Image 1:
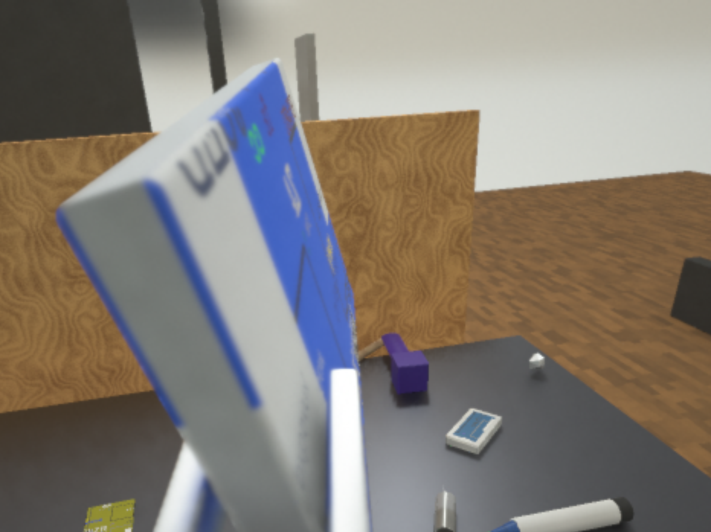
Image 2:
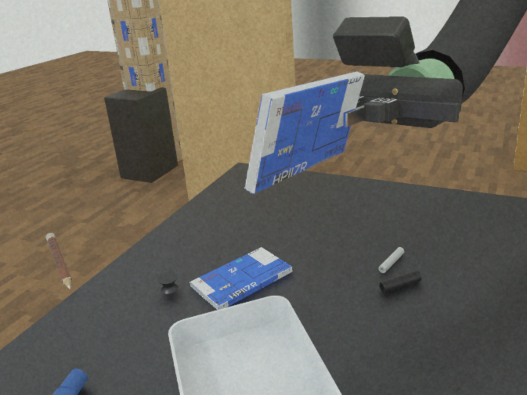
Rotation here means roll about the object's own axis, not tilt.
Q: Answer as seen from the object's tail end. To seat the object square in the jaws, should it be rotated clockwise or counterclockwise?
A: Clockwise
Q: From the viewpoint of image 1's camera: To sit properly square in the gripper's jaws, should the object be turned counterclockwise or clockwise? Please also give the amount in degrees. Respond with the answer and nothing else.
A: Clockwise, 17°
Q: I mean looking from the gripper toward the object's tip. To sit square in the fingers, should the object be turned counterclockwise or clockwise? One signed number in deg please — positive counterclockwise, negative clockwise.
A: -17
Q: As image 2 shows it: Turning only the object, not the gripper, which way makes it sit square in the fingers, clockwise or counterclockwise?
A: Counterclockwise
